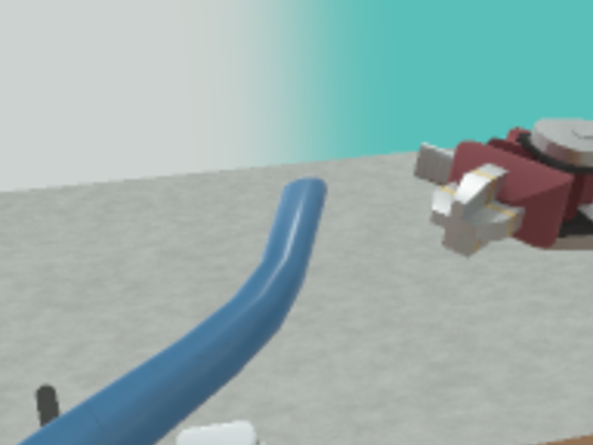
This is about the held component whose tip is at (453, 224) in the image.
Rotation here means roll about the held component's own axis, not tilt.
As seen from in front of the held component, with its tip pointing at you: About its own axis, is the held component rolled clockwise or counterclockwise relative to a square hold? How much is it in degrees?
Counterclockwise, 5.3°

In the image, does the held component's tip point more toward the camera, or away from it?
Toward

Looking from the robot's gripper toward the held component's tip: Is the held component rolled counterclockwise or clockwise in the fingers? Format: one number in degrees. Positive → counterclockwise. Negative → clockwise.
-5.3

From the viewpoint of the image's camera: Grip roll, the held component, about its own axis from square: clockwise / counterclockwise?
Counterclockwise
